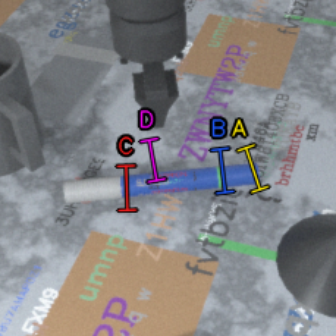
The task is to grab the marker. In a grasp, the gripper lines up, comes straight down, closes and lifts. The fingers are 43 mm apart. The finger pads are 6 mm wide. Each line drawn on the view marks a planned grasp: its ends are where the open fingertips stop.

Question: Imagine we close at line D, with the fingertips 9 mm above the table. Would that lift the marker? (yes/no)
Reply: no
